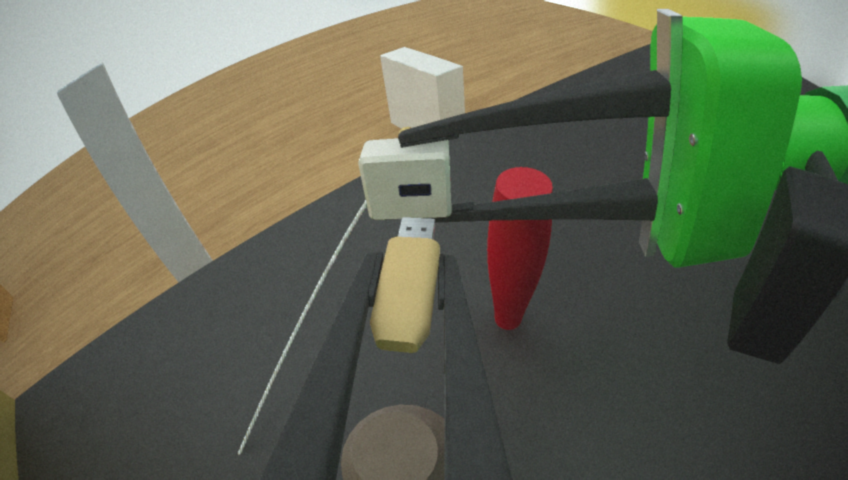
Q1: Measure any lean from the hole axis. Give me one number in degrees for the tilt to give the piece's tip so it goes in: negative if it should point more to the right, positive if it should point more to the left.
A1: +4°
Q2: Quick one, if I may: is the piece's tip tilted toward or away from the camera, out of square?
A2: Toward
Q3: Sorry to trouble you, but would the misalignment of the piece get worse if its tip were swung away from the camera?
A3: No
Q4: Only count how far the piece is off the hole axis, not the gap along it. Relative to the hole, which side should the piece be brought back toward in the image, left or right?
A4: Left
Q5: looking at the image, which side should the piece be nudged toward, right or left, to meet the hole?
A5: left
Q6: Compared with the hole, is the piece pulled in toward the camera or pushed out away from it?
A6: Pulled in
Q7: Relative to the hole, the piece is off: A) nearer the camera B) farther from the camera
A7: A
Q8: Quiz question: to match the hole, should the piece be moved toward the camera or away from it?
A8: Away from it
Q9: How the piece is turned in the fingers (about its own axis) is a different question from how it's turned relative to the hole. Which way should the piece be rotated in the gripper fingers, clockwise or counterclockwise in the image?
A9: Clockwise
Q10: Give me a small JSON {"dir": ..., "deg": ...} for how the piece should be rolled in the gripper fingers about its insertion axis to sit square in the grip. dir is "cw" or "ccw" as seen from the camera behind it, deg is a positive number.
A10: {"dir": "cw", "deg": 4}
